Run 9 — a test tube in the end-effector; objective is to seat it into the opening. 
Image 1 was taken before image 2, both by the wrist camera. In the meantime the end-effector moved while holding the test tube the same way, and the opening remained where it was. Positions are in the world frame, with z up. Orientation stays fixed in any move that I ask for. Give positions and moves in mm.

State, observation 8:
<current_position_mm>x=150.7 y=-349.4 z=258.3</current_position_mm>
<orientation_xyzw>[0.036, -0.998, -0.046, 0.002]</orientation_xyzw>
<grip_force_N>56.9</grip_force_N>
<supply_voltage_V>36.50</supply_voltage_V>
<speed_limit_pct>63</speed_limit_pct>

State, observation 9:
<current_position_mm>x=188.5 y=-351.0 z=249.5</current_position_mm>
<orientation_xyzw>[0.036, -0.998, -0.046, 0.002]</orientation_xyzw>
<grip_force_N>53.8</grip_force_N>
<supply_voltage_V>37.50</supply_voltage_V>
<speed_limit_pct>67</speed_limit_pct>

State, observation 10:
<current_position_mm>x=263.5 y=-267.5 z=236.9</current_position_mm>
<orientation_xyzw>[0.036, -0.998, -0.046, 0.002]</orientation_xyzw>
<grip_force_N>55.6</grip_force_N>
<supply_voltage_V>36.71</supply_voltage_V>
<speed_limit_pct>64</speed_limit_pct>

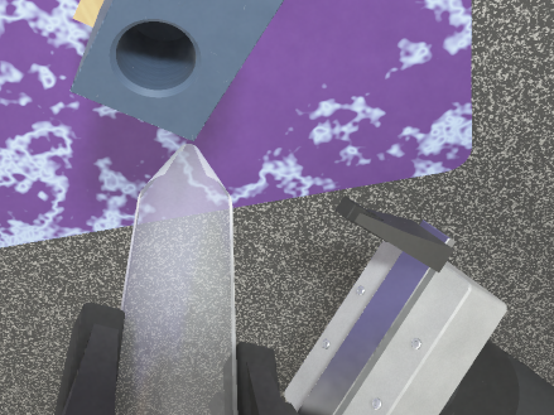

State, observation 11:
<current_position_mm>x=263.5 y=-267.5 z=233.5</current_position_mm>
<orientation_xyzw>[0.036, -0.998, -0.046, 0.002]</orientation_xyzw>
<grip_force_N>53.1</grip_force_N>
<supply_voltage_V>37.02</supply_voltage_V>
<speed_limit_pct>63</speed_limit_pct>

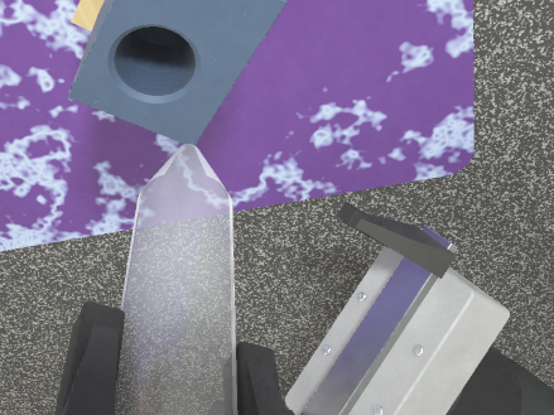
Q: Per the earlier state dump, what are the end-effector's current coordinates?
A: x=263.5 y=-267.5 z=233.5
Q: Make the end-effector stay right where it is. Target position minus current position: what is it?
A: x=0.0 y=0.0 z=0.0
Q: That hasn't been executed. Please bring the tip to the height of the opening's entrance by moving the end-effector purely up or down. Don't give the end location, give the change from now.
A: x=0.0 y=0.0 z=-36.7
